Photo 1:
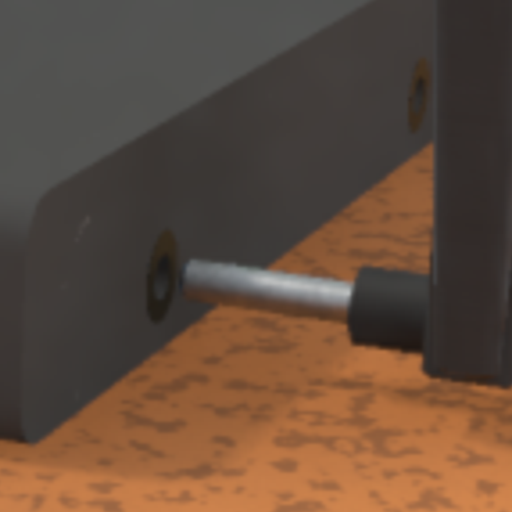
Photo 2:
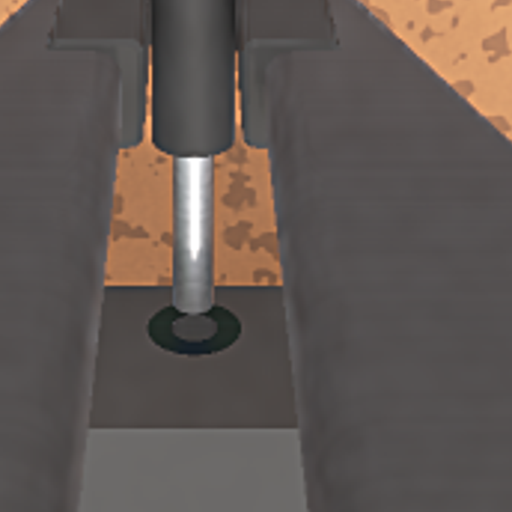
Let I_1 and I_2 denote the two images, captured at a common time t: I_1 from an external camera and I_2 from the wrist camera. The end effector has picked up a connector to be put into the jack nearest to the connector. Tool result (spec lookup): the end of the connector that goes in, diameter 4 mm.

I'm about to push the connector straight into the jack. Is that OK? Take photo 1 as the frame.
Yes. It's lined up and straight, so push it straight in.
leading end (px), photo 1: (184, 279)
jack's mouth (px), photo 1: (161, 276)
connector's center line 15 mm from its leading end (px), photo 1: (329, 300)
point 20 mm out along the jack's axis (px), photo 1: (356, 305)
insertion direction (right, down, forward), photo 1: [-0.96, -0.17, 0.23]
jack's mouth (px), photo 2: (194, 327)
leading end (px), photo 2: (193, 307)
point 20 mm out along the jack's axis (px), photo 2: (194, 142)
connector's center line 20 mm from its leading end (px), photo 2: (193, 120)
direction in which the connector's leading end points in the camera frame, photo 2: [0.00, 0.96, 0.27]
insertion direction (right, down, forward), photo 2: [0.00, 0.96, 0.27]
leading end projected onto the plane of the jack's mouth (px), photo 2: (193, 328)
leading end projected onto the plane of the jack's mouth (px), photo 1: (162, 275)
